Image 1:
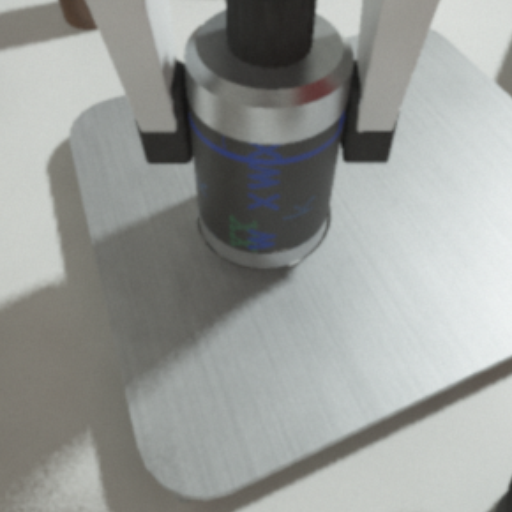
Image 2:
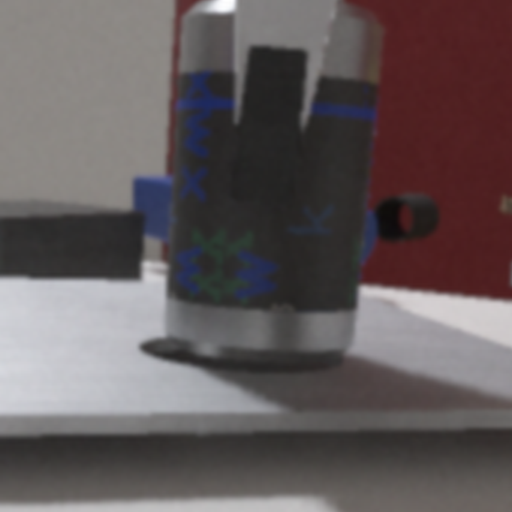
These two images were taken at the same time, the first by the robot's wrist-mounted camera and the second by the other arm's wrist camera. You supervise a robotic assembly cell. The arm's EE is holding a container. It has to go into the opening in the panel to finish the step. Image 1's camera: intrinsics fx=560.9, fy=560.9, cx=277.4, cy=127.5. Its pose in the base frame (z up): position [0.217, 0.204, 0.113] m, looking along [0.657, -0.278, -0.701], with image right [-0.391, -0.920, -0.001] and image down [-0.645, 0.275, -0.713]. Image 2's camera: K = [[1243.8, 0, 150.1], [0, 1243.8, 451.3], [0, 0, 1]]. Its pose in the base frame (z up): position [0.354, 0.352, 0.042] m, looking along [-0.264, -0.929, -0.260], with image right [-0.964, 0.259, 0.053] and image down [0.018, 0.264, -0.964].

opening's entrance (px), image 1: [264, 210]
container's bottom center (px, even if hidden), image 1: [263, 217]
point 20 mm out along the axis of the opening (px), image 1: [262, 151]
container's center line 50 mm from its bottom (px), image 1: [270, 35]
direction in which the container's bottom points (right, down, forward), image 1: [-0.04, 0.71, 0.70]
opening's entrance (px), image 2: [240, 352]
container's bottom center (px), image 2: [257, 349]
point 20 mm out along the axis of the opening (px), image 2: [250, 218]
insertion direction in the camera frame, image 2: [-0.05, 0.96, 0.26]
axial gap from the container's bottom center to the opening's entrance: 0.7 mm
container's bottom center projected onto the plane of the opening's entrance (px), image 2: [256, 353]
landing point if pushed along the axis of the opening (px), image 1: [263, 219]
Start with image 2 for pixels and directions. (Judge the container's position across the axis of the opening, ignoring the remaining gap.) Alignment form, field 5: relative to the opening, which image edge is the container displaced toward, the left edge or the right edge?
Right edge
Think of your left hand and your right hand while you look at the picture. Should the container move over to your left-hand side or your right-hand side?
It should move over to the left-hand side.
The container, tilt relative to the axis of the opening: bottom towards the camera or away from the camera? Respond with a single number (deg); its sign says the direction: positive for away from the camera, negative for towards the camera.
-2
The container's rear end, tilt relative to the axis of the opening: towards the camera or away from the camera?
away
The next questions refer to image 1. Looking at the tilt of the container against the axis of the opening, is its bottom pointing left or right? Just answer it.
left
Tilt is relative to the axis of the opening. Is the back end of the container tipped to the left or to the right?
right
